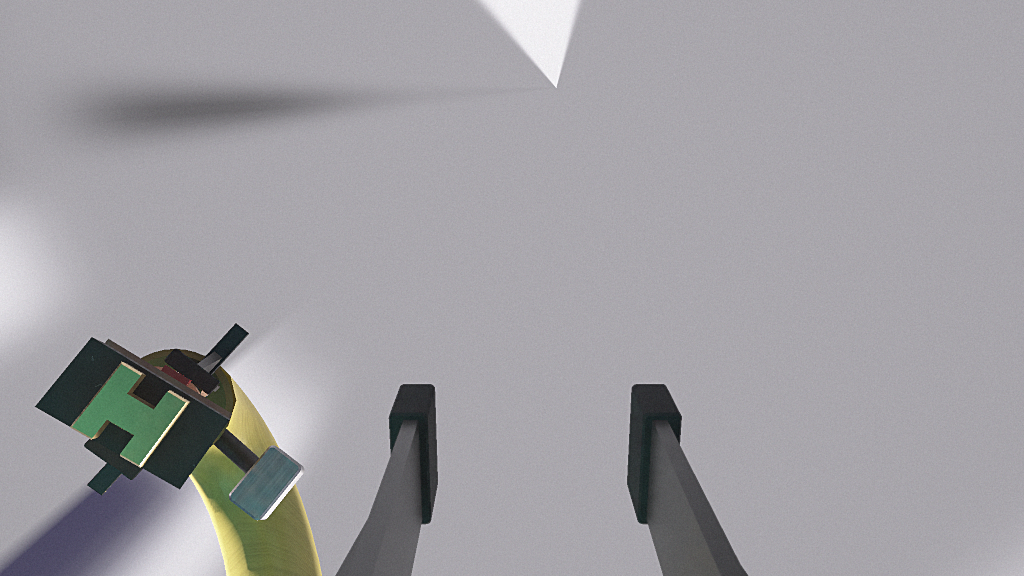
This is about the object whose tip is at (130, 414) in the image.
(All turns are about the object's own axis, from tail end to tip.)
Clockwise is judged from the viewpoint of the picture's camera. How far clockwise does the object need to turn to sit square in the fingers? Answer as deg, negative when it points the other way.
5.9
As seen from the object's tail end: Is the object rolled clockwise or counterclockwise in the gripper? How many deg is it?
clockwise, 5.9 degrees
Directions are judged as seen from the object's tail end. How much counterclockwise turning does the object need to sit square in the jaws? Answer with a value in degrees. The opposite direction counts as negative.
5.9
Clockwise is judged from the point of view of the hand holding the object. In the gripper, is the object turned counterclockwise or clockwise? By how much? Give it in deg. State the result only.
clockwise, 5.9 degrees
